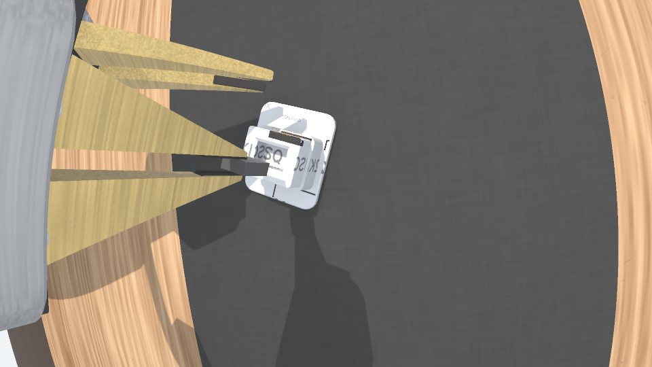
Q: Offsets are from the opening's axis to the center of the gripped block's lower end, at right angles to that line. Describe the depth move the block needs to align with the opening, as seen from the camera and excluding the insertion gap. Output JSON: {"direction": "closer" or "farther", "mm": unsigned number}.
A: {"direction": "farther", "mm": 2.4}
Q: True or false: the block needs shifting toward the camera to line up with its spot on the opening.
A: False
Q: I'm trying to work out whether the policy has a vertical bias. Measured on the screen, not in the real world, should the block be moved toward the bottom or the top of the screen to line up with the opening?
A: Top
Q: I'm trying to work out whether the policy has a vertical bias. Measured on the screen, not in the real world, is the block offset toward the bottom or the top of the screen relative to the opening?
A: Bottom
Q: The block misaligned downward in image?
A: Yes
